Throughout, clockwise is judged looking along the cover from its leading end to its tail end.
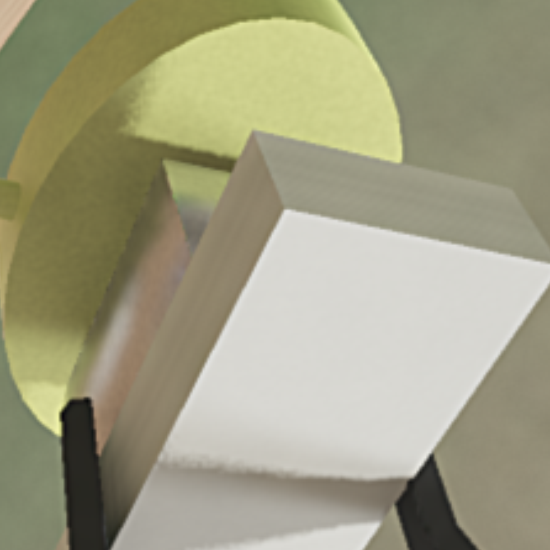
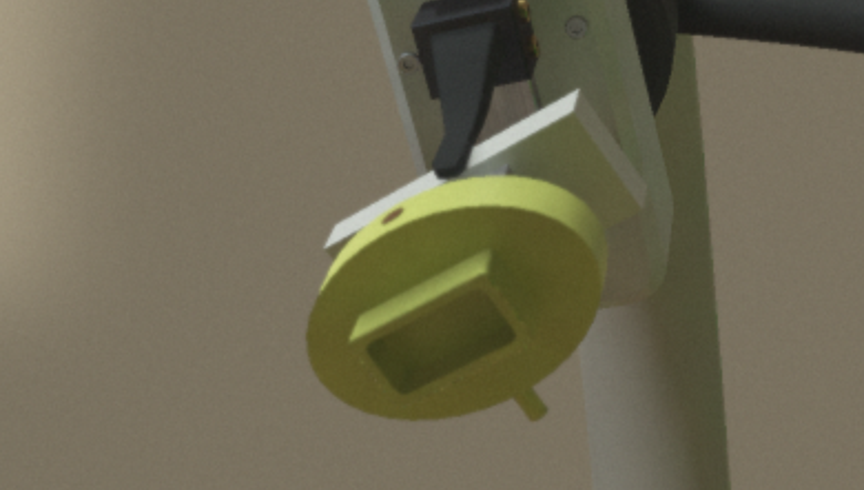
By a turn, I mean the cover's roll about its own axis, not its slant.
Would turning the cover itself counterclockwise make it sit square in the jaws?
No
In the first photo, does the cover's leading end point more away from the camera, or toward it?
Away
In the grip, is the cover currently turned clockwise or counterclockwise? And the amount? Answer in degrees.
19° counterclockwise
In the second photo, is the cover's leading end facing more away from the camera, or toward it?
Toward
